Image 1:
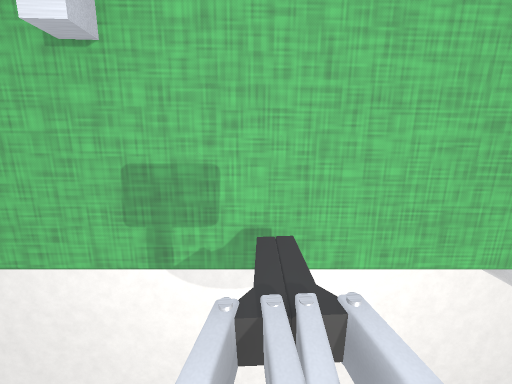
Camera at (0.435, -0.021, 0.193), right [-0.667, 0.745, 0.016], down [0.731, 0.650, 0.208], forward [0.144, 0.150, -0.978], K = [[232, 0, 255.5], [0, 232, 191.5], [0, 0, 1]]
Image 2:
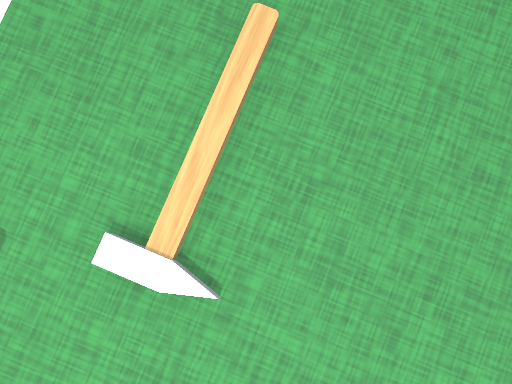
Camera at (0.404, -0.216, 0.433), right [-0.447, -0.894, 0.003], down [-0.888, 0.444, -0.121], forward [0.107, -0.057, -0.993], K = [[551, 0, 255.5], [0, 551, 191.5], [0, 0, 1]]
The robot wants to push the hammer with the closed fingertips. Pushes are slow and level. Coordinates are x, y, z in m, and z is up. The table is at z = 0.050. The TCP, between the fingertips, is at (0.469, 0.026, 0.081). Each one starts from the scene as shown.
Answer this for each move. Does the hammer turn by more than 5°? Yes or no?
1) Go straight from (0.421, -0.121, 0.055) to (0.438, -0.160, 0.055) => No
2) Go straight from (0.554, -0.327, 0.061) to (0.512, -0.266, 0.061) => No
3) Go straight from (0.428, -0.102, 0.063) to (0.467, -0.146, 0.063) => Yes
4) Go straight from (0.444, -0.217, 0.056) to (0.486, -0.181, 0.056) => Yes
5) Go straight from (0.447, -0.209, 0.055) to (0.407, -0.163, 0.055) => Yes
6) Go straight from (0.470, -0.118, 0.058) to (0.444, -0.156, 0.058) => No
